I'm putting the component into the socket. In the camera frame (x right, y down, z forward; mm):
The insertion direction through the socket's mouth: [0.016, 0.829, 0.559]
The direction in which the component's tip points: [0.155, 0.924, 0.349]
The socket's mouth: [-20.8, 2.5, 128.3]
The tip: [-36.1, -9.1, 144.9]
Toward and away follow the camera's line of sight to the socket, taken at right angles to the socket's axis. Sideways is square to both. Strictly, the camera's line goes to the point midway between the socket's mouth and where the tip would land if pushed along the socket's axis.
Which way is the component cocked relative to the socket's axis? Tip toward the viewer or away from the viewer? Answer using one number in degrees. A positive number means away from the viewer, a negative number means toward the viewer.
-15
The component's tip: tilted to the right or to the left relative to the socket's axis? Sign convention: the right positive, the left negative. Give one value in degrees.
5
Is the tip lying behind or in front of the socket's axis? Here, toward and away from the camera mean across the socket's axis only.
behind
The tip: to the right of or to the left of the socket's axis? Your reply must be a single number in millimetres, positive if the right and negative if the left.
-9.8
